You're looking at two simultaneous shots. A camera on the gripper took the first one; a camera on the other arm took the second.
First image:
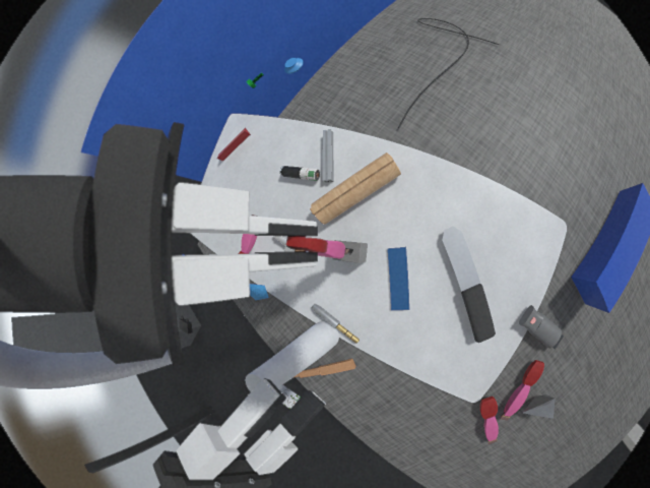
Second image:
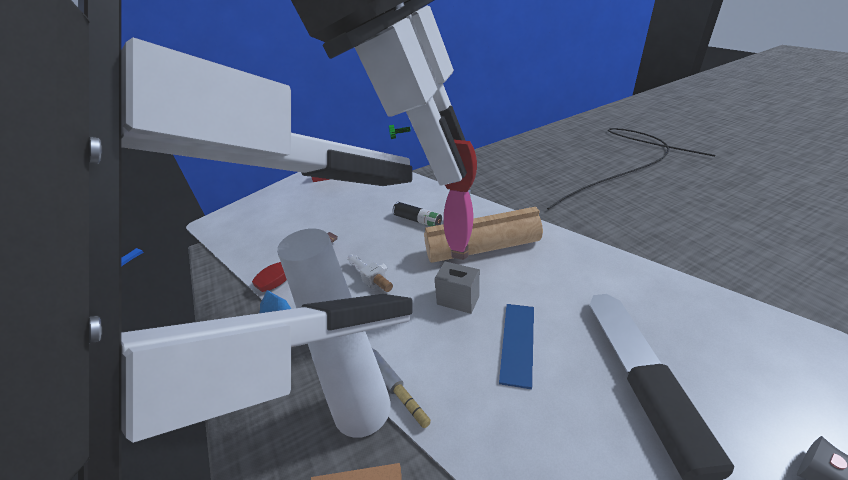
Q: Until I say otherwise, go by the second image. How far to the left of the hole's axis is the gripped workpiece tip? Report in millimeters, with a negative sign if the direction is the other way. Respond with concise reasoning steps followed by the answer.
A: Tip at x=458, y=256, hole at x=457, y=273
Gap along the axis ≈ 16.1 mm
Pushed straight in, it lands at x=459, y=273
Its miss has a component of 2.2 px to the right
Scale that way ≈ 1.4 px/mm
Offset = 2.2 / 1.4 = 1.6 mm
=> -1.6
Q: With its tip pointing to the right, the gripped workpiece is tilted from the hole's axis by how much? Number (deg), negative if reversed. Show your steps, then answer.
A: Tip at x=458, y=256
50 mm back along its center line: x=458, y=191
If it were straight, that would be at x=455, y=194
The difference has a component of 2.5 px to the right
At about 1.63 px/mm, that's 2.5 / 1.63 = 1.5 mm
Its rear end leans asin(1.5 / 50) = 2° that way, so its tip points to the left
=> -2
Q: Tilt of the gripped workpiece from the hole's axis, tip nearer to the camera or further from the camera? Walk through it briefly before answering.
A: If it were straight, the gripped workpiece would be seen about 49° from end-on
It's seen about 54° from end-on
Its rear end leans 54 - 49 = 5° further from the camera, so its tip points nearer to the camera
=> Nearer
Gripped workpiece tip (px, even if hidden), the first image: x=342, y=251
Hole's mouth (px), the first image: x=346, y=251
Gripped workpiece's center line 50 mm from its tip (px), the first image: x=319, y=246
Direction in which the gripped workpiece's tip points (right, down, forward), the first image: [0.39, 0.10, 0.91]
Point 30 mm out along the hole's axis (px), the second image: x=455, y=240
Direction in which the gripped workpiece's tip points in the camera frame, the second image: [0.05, 0.83, 0.56]
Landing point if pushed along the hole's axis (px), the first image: x=348, y=251
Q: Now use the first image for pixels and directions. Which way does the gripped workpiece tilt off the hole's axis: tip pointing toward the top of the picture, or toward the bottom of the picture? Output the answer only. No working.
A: Down
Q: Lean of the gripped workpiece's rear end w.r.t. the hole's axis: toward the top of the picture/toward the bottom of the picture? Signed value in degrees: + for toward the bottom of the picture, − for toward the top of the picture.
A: -4
